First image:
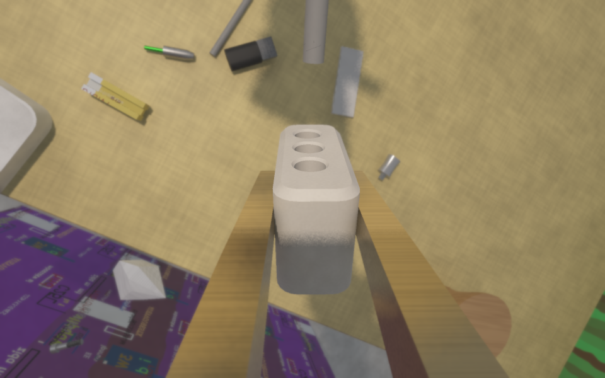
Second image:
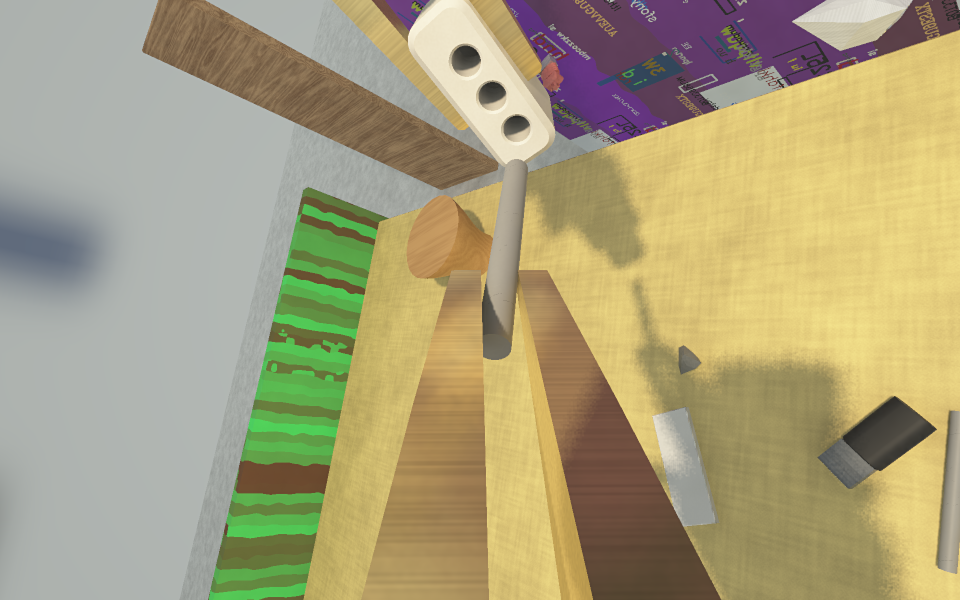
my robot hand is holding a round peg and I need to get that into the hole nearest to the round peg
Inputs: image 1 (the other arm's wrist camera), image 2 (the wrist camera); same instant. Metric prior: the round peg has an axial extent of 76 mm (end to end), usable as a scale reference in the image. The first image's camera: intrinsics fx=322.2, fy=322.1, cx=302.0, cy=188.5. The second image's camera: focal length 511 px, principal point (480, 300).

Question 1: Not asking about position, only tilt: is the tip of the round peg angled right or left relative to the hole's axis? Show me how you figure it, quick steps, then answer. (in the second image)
Tip at (516, 169)
50 mm back along its center line: (503, 267)
If it were straight, that would be at (518, 269)
The difference has a component of 14.4 px left
At about 4.36 px/mm, that's 14.4 / 4.36 = 3.3 mm
Its back end leans asin(3.3 / 50) = 4° that way, so its tip points right
So: Right
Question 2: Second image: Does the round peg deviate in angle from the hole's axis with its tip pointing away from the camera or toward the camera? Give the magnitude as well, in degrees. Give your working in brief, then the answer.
Tip at (516, 169)
50 mm back along its center line: (503, 267)
If it were straight, that would be at (518, 269)
The difference has a component of 2.5 px toward the camera
At about 3.48 px/mm, that's 2.5 / 3.48 = 0.7 mm
Its back end leans asin(0.7 / 50) = 1° that way, so its tip points away from the camera
So: Away, 1°
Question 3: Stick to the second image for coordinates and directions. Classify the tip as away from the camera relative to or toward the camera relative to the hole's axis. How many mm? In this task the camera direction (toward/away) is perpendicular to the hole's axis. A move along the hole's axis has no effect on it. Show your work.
The second image: tip at (516, 169), hole at (516, 130)
The first image: tip at (313, 61), hole at (307, 133)
Let g be the gap along the axis, d the offset away from the second image's camera, and s the offset to the right in the second image
s ≈ -0.3 mm
In the second image it looks 11.5 mm out along the axis: 0.38 g + 0.93 d = 11.5
In the first image it looks 23.5 mm out along the axis: 0.95 g + 0.27 d + 0.17 s = 23.5
Solving: g = 24.1 mm, d = 2.5 mm
So: Away, 2.5 mm
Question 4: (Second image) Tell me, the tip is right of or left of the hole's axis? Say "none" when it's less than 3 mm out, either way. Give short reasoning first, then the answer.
Tip at (516, 169), hole at (516, 130)
Gap along the axis ≈ 24.2 mm
Pushed straight in, it lands at (516, 137)
Its miss has a component of 1.0 px left
Scale that way ≈ 2.97 px/mm
Offset = 1.0 / 2.97 = 0.3 mm
So: none
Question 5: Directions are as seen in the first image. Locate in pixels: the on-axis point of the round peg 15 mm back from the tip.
(316, 10)
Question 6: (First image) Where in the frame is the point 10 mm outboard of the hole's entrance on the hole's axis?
(307, 105)
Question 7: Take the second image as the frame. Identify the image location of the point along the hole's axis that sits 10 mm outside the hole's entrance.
(517, 142)
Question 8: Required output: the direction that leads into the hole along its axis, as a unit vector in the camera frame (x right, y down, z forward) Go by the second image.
[0.05, -0.65, 0.76]
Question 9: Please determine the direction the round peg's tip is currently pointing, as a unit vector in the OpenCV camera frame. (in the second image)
[0.11, -0.64, 0.76]
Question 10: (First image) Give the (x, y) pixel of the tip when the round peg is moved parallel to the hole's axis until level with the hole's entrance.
(311, 131)
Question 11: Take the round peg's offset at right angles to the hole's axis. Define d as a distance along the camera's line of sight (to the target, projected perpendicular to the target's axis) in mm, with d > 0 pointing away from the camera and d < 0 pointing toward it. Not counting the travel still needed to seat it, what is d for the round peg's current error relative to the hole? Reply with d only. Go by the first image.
1.9
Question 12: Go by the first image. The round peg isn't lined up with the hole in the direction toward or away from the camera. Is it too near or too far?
Too far
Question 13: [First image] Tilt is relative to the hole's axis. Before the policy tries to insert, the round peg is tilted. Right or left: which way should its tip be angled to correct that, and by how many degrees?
Right, 3 degrees
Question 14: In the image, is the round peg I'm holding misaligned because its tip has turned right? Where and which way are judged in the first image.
No
